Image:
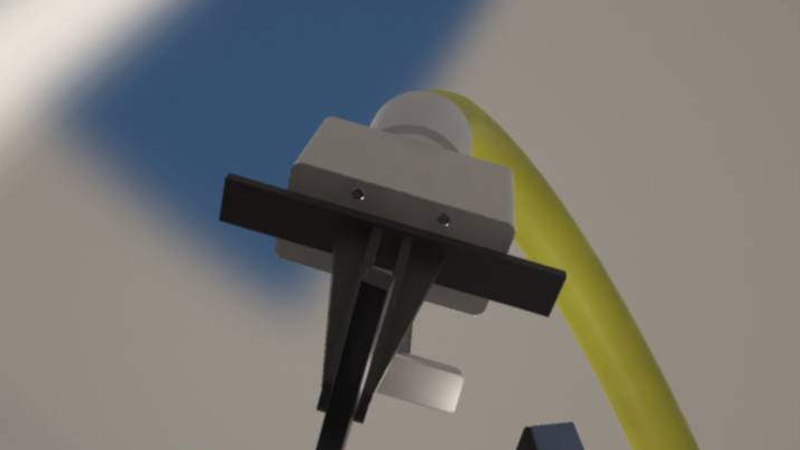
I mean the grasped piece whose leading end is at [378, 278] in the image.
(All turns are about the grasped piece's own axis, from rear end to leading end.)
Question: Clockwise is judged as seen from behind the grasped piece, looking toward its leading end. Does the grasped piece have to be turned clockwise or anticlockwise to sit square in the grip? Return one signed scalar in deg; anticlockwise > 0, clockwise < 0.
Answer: -9
